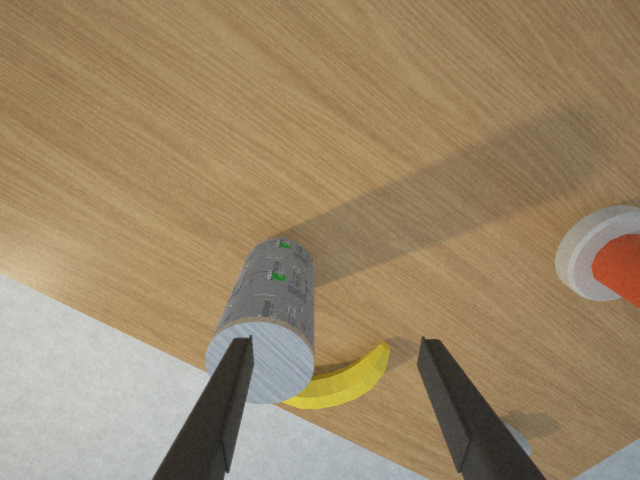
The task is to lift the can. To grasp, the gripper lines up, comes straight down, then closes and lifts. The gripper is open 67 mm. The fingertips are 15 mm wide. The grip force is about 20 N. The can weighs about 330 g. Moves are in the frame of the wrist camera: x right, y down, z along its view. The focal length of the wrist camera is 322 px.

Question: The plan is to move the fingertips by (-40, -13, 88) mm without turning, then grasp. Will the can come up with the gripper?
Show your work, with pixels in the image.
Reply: Open fingertips: (221, 285) and (320, 286)
Their height above the table: 84 mm
Way in: clear.
The fingers overlap it by 38 mm from their tips.
They meet a corner or a slope.
That's too steep for friction to hold.
Answer: No
